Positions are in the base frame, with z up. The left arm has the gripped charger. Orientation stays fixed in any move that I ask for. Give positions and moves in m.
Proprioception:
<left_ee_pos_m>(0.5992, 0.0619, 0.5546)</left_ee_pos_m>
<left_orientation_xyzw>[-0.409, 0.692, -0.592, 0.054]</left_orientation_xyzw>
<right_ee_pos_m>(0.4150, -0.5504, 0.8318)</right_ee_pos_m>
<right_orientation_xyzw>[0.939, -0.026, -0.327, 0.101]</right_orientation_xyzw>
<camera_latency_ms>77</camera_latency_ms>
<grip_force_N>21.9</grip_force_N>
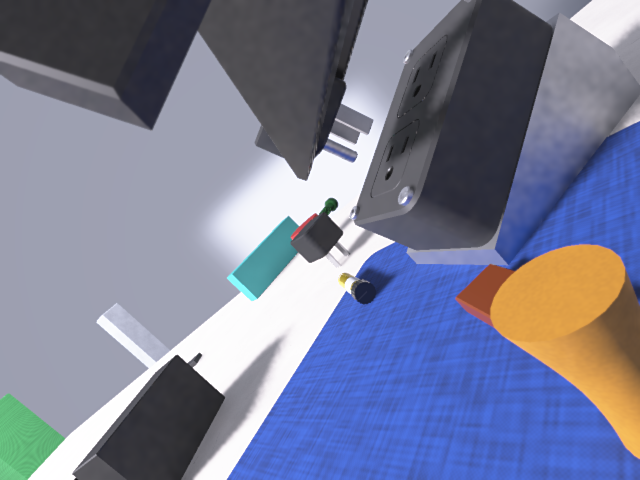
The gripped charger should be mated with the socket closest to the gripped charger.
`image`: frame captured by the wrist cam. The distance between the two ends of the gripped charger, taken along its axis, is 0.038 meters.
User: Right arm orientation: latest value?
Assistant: [0.939, -0.026, -0.327, 0.101]
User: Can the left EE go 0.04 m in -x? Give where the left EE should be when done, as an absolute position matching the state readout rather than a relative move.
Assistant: (0.5592, 0.0619, 0.5546)
